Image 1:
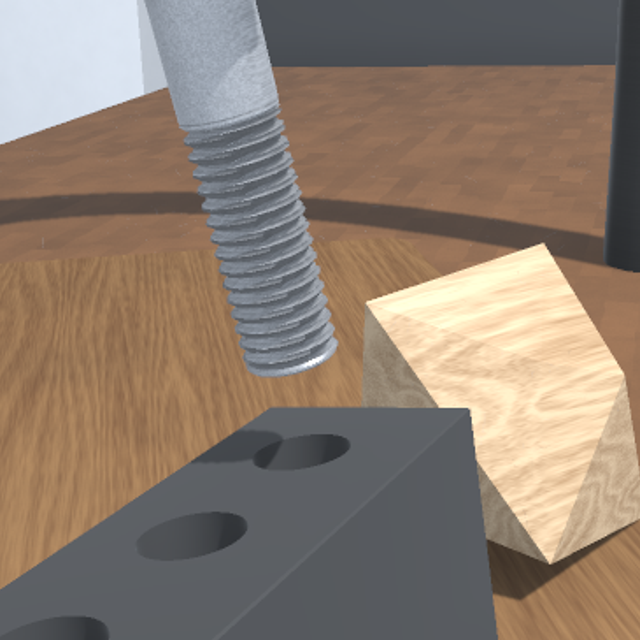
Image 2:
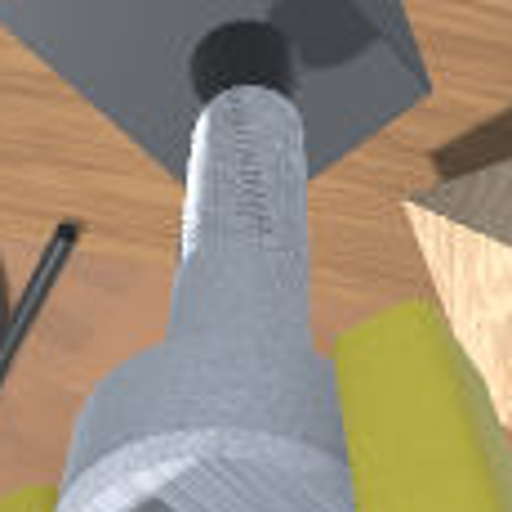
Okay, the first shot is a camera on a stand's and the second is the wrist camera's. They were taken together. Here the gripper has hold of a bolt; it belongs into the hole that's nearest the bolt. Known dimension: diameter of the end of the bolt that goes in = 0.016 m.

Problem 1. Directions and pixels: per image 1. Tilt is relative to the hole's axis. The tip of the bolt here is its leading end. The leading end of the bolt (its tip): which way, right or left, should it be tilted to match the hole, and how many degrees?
Left, 5°
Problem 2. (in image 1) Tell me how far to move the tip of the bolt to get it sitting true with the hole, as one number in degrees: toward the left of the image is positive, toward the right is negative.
5°
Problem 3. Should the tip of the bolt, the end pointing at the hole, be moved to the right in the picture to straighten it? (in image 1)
No
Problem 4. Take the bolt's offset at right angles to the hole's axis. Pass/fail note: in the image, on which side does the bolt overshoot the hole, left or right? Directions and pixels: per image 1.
Right
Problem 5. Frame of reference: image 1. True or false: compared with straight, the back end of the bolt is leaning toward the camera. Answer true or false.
true
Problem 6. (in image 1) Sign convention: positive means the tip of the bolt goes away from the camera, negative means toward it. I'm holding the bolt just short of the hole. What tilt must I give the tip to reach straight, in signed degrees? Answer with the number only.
-6
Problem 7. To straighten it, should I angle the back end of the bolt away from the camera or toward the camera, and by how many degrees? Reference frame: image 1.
Away from the camera, 6 degrees
